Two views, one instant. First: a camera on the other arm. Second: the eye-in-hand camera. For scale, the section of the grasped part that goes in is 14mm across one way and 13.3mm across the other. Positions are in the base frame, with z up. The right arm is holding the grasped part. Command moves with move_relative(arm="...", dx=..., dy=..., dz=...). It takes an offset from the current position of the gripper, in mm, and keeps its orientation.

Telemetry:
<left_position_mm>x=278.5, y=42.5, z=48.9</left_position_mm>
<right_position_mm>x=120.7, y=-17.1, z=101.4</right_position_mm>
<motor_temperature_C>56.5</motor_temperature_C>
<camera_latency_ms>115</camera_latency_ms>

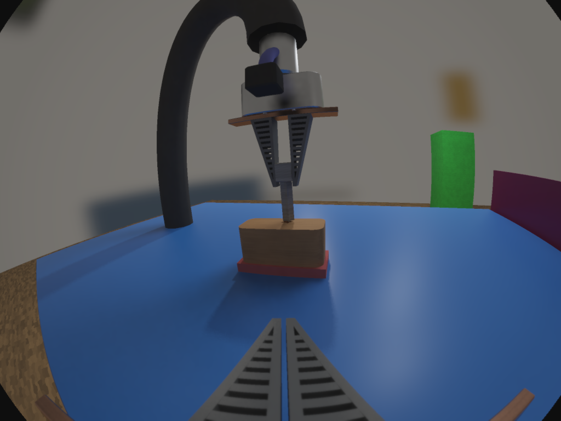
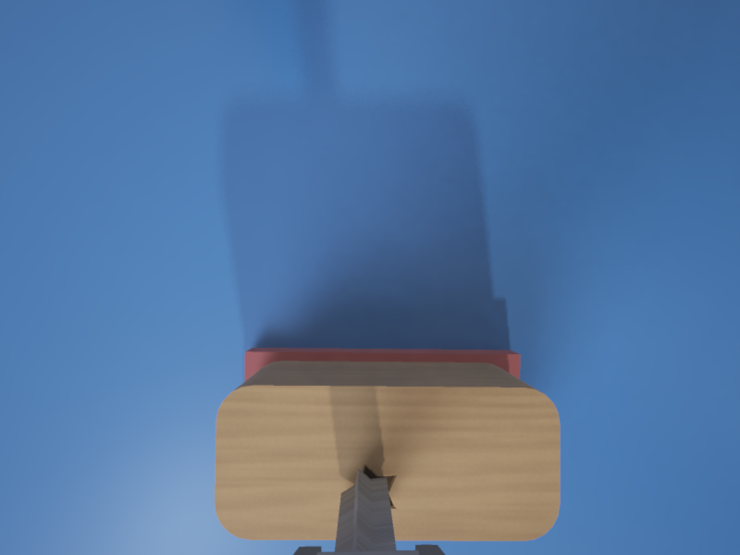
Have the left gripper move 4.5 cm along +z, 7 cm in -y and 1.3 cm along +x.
move_relative(arm="left", dx=13.0, dy=-70.0, dz=45.0)
